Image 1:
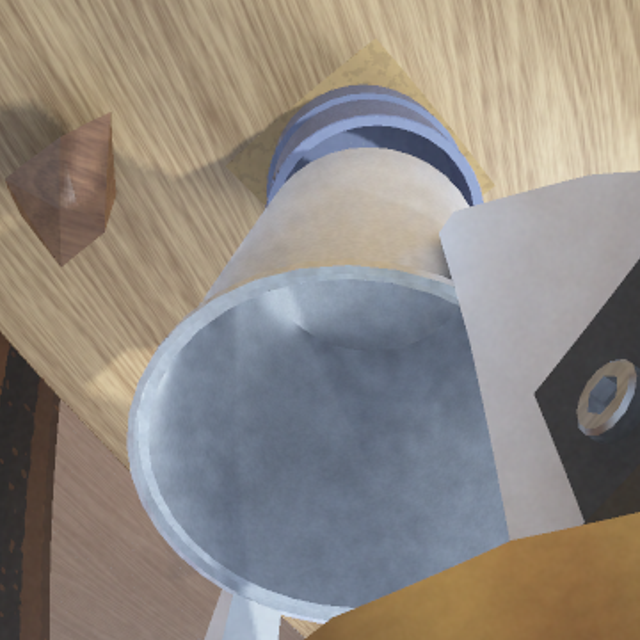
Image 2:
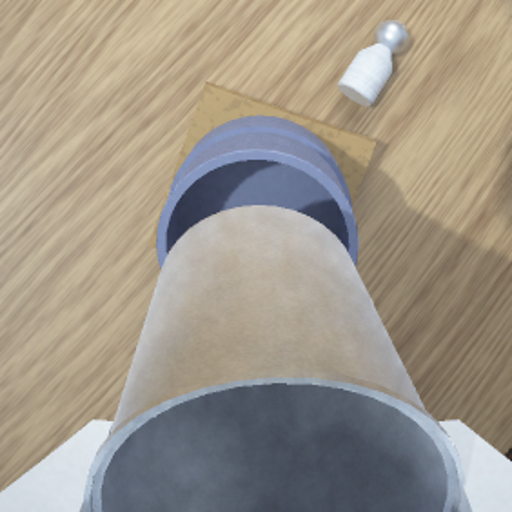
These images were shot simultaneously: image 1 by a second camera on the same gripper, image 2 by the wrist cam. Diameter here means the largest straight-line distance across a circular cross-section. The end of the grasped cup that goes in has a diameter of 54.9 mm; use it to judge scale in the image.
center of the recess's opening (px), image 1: [376, 223]
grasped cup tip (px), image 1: [369, 255]
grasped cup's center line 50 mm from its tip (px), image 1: [361, 353]
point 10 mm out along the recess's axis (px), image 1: [378, 234]
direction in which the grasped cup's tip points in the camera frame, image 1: [0.05, -0.58, 0.82]
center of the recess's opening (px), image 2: [257, 247]
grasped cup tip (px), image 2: [258, 296]
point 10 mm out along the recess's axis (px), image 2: [256, 258]
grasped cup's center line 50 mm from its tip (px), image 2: [266, 401]
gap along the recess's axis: 0.0306 m
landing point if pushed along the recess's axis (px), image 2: [260, 259]
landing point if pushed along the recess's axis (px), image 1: [361, 219]
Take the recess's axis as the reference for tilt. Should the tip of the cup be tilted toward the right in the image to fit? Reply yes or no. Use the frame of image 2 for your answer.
yes
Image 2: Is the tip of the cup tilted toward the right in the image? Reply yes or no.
no
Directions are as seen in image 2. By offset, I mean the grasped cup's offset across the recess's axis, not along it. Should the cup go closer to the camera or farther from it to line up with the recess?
Closer
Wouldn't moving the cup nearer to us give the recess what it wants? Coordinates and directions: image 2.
Yes
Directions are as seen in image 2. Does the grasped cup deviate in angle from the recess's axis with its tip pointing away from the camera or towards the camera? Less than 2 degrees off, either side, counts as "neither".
towards
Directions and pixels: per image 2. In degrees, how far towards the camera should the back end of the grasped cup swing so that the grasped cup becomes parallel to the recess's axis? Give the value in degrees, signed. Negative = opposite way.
4.5
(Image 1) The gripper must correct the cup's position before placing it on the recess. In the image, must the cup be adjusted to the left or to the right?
To the right
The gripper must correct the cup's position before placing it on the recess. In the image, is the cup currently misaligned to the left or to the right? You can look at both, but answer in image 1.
To the left
